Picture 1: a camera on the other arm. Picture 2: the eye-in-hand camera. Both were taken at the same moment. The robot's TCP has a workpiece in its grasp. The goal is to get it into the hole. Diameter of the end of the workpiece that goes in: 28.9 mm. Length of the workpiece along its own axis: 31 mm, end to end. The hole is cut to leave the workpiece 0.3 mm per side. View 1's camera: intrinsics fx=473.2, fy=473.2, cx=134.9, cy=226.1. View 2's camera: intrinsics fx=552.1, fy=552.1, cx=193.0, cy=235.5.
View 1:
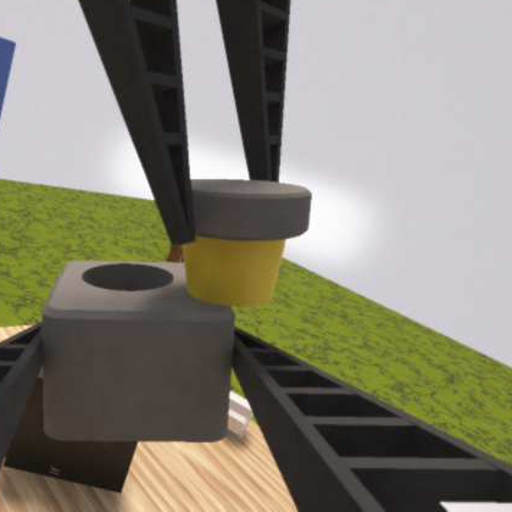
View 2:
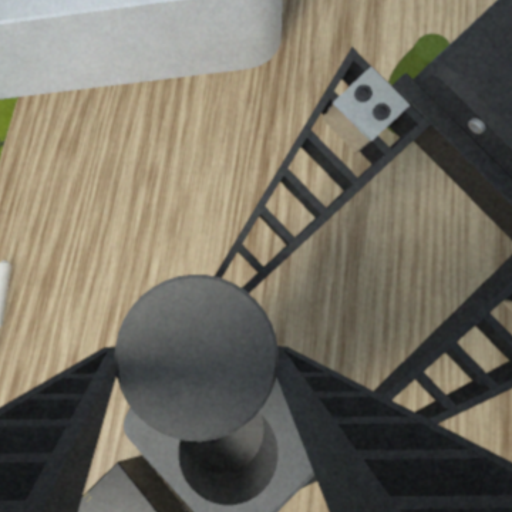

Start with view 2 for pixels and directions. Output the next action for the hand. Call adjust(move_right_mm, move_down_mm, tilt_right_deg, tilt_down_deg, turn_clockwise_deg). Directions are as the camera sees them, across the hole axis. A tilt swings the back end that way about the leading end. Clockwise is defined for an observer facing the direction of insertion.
adjust(10.0, 31.2, 0, 0, 0)
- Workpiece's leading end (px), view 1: [228, 291]
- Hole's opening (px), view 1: [127, 275]
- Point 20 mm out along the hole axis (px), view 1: [129, 214]
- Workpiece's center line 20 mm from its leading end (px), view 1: [233, 224]
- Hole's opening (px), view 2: [228, 453]
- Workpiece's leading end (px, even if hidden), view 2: [194, 345]
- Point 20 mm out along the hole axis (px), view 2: [234, 474]
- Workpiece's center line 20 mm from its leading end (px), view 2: [195, 352]
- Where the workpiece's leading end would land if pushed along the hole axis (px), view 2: [194, 345]
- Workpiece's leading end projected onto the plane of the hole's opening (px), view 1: [228, 292]
